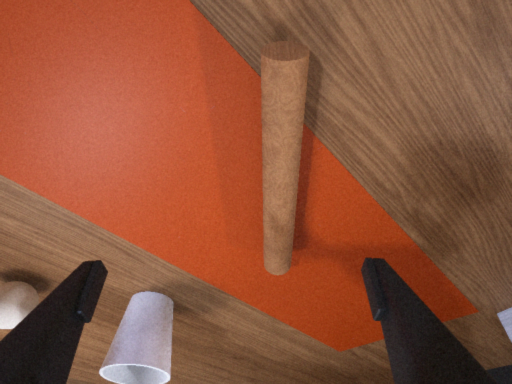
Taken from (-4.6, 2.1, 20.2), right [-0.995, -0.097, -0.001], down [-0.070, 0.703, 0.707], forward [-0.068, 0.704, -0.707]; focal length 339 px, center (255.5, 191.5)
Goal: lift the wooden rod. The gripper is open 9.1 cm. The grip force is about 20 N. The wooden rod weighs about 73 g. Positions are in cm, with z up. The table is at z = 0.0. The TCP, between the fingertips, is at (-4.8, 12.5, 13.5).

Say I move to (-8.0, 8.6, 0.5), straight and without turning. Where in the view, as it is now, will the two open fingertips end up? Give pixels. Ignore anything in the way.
(224, 27) and (390, 23)

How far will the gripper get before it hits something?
All the way

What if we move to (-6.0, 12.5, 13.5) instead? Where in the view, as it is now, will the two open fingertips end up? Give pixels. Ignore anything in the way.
(138, 267) and (394, 264)

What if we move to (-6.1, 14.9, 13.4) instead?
(151, 295) and (373, 294)

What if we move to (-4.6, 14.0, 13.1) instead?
(112, 277) and (341, 275)

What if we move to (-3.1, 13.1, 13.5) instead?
(63, 273) and (312, 270)

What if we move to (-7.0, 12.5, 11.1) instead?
(180, 218) and (403, 215)

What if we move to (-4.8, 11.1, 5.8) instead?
(149, 113) and (336, 110)

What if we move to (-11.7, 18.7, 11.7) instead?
(273, 307) and (444, 305)

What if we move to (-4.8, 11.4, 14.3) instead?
(90, 268) and (378, 265)
